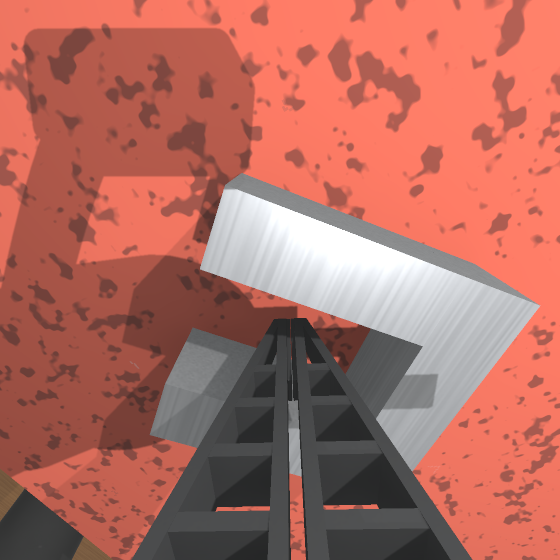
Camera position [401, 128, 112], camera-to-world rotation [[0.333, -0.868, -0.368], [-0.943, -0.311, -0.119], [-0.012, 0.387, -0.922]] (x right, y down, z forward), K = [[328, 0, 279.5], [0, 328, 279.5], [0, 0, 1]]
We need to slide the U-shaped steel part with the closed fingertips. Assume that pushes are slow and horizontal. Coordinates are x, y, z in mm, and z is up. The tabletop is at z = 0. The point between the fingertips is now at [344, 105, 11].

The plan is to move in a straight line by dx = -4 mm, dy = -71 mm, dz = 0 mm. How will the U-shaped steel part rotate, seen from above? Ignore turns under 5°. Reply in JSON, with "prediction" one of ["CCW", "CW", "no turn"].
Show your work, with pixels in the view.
The push goes from [290, 327] to [459, 388].
In the view, it goes mostly right.
The center of mass is at [335, 350]. Projected to the push's height, it's at [333, 341].
The push's line passes through the center of mass.
Pushing right, through the center of mass, slides it with almost no turn.
Answer: {"prediction": "no turn"}
